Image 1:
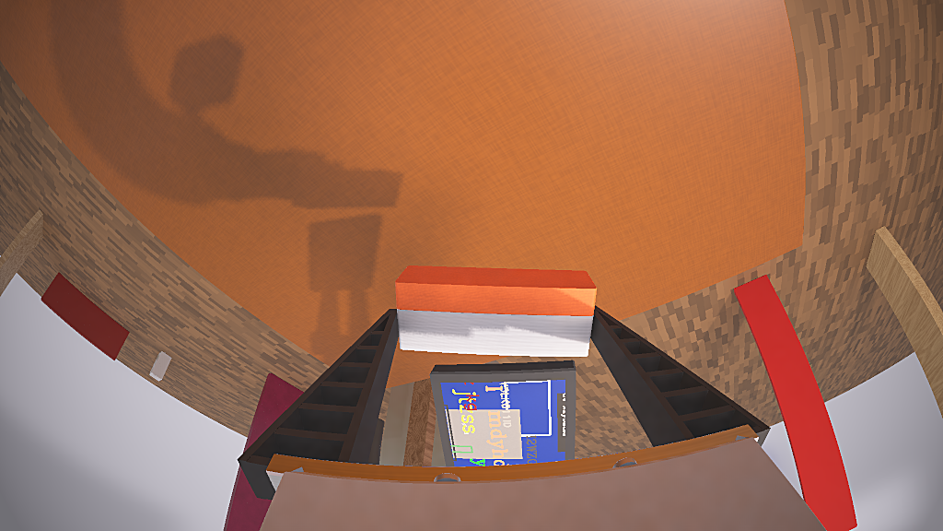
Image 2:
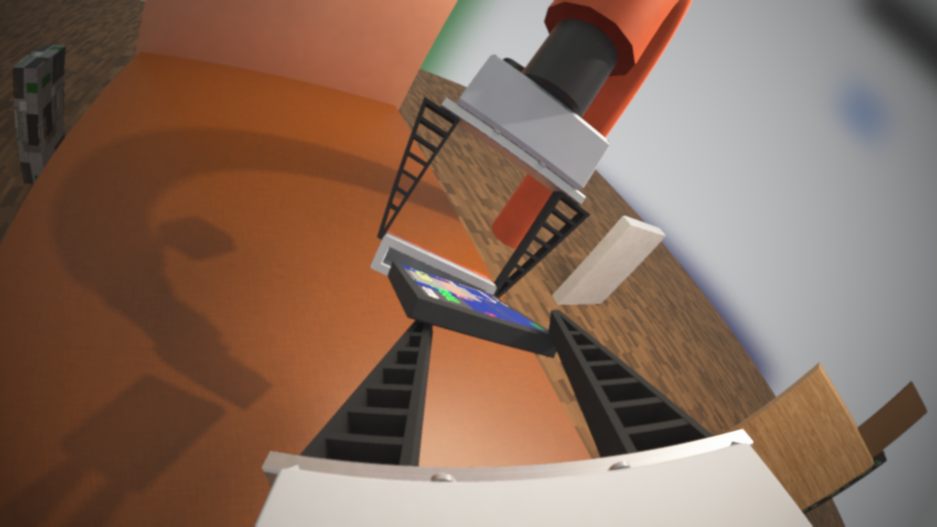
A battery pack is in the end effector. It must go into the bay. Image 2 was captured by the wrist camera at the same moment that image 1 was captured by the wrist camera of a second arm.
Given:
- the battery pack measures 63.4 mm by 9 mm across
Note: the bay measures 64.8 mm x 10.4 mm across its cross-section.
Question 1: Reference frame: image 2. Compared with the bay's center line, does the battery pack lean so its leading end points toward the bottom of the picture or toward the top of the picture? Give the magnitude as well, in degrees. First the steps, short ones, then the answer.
Leading end at [441, 285]
50 mm back along its center line: [466, 307]
If it were straight, that would be at [450, 311]
The difference has a component of 3.1 px toward the top of the picture
At about 2.11 px/mm, that's 3.1 / 2.11 = 1.5 mm
Its back end leans asin(1.5 / 50) = 2° that way, so its leading end points toward the bottom of the picture
So: down, 2 deg
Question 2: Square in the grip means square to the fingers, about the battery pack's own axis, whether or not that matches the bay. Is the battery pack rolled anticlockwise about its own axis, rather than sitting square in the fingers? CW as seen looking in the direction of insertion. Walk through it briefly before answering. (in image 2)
Across its leading end, its midline runs from [439, 291] to [443, 279]
Square in the fingers, that would run from [441, 291] to [441, 279]
So it's rolled about 21° clockwise
So: no
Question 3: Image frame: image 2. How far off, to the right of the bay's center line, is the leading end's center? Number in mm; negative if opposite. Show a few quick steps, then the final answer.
Leading end at [441, 285], bay at [434, 277]
Gap along the axis ≈ 12.7 mm
Pushed straight in, it lands at [439, 280]
Its miss has a component of 5.4 px to the right
Scale that way ≈ 1.64 px/mm
Offset = 5.4 / 1.64 = 3.3 mm
So: +3.3
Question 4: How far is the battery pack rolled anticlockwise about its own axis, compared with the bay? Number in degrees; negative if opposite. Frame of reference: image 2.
+5
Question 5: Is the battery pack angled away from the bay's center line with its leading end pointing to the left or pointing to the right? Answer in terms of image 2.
left
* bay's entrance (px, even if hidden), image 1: [494, 341]
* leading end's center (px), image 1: [502, 367]
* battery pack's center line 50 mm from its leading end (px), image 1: [509, 454]
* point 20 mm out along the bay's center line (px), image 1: [492, 380]
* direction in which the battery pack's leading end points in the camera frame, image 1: [-0.10, -0.98, -0.18]
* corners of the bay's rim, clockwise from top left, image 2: [389, 247], [485, 291], [477, 305], [382, 263]
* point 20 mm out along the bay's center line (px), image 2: [436, 285]
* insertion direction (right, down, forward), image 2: [-0.15, -0.17, 0.97]
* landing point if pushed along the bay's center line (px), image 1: [503, 341]
